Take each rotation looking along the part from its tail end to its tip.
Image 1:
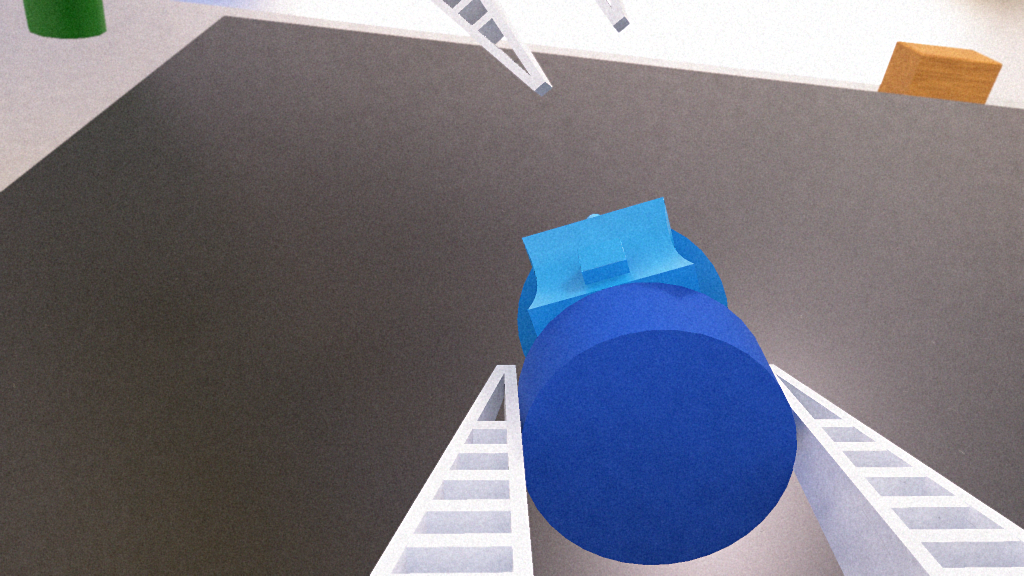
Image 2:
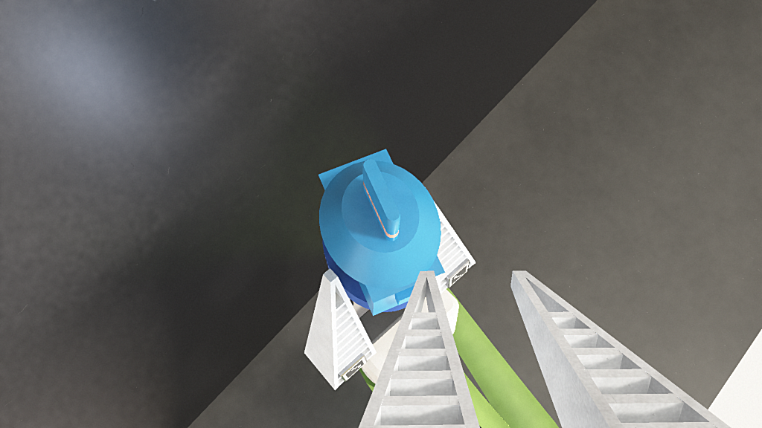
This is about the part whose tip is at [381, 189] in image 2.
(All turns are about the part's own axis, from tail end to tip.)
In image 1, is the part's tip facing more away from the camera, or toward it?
Away
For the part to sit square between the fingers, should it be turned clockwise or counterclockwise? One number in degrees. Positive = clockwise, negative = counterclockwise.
18
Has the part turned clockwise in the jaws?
No
